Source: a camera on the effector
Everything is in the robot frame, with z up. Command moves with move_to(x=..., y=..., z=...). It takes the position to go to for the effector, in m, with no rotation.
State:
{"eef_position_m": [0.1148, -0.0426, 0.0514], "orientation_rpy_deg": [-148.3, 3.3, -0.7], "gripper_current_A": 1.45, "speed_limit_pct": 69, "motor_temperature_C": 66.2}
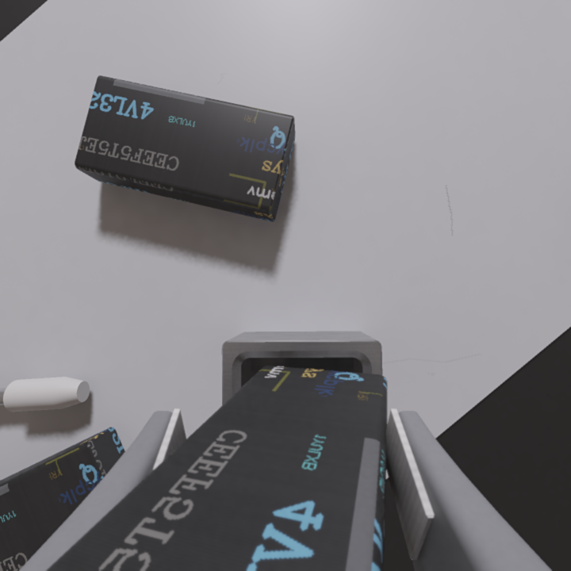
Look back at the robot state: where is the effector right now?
[0.1148, -0.0426, 0.0514]
